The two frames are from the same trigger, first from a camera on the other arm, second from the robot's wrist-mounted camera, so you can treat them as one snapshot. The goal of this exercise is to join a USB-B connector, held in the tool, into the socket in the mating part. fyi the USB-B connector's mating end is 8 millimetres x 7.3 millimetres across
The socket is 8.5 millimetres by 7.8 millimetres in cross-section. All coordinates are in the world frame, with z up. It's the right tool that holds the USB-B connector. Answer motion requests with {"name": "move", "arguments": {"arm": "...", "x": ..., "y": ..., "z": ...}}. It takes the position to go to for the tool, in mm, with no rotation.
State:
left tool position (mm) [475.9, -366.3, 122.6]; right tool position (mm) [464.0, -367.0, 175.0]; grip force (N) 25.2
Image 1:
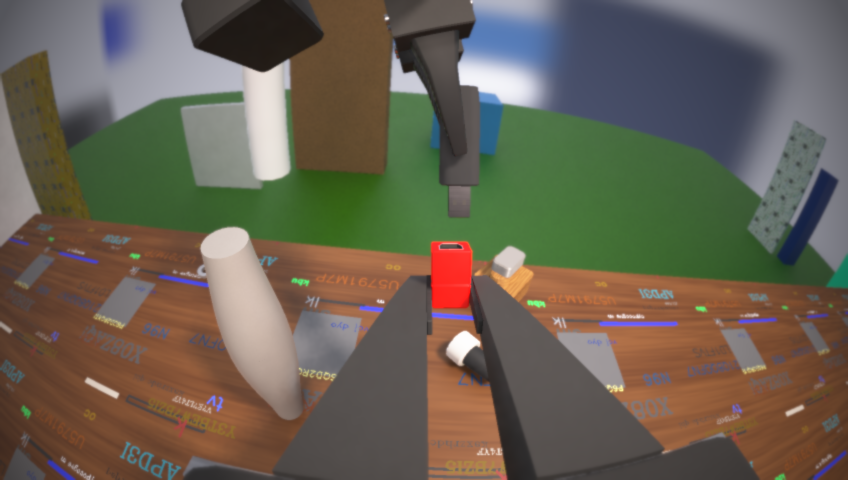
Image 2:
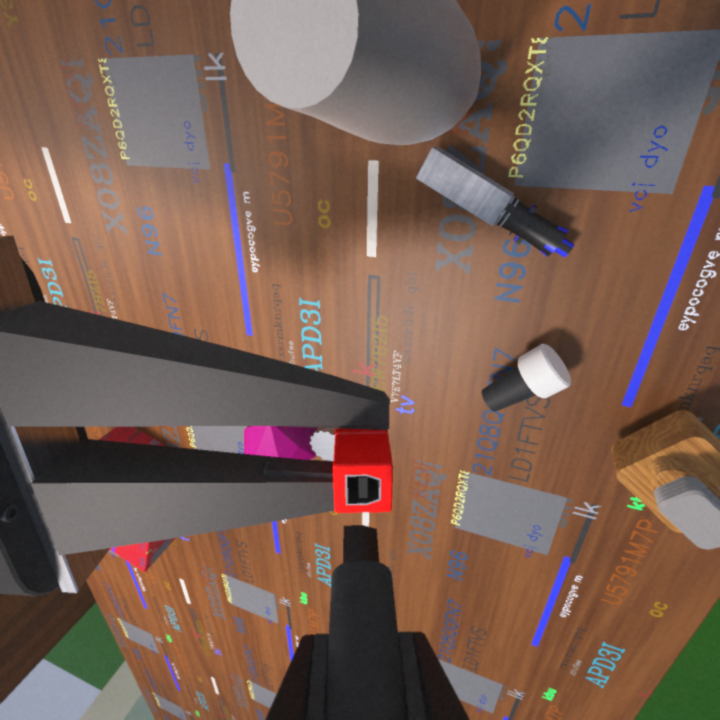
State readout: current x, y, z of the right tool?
[464.0, -367.0, 175.0]
